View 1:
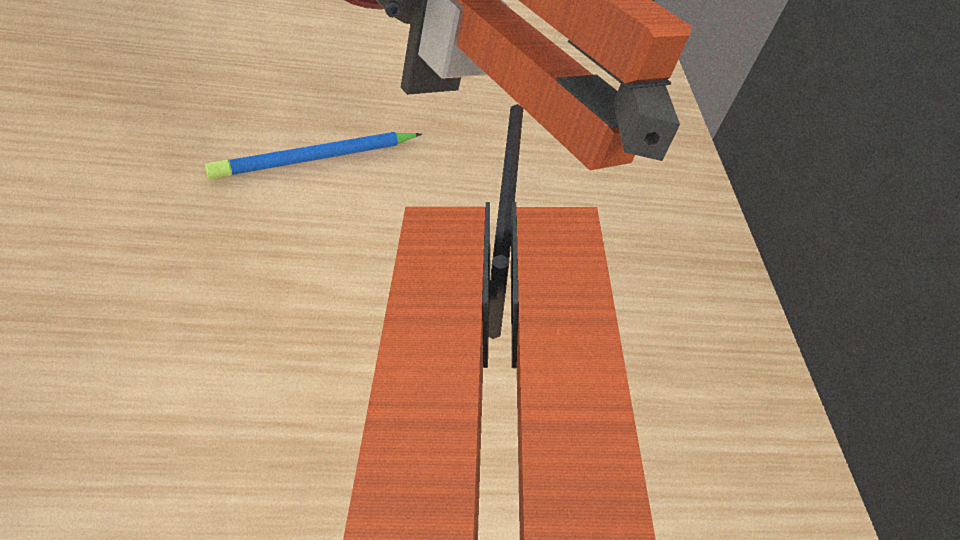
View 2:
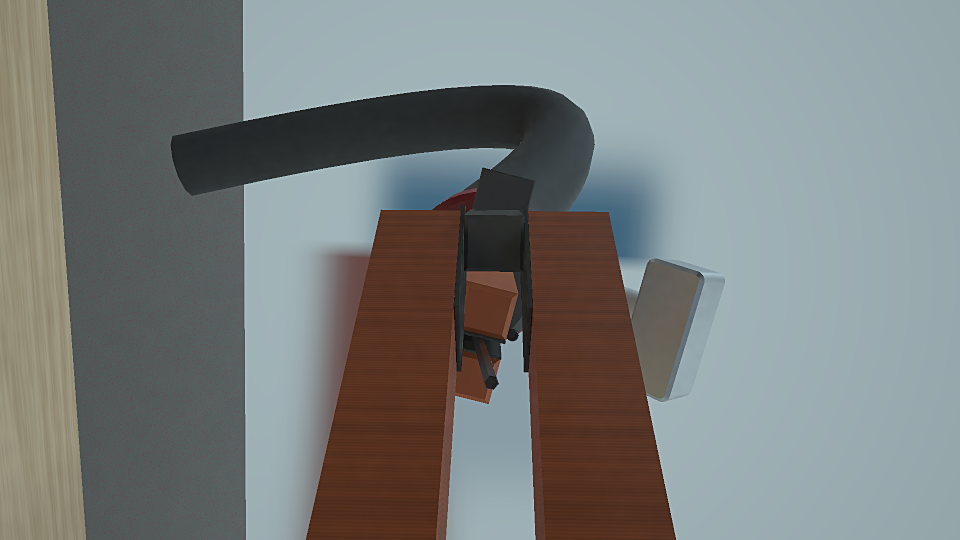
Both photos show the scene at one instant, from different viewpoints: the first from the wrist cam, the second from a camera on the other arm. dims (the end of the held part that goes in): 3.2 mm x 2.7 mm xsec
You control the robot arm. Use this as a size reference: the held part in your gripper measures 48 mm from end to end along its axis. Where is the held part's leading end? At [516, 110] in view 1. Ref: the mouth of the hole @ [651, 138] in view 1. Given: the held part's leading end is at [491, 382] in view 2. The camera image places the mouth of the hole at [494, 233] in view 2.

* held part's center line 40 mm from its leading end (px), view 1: [503, 239]
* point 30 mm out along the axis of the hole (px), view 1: [676, 222]
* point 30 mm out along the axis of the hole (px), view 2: [494, 224]
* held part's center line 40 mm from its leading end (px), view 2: [478, 341]
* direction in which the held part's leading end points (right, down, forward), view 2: [0.06, 0.10, -0.99]
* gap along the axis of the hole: 0.9 mm
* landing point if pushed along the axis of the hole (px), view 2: [491, 384]
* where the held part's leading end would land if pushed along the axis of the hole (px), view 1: [516, 108]

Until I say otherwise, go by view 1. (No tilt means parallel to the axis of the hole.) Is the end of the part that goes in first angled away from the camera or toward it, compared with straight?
toward

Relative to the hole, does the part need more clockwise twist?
Yes.

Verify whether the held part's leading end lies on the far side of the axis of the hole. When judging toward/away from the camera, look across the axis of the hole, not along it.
no
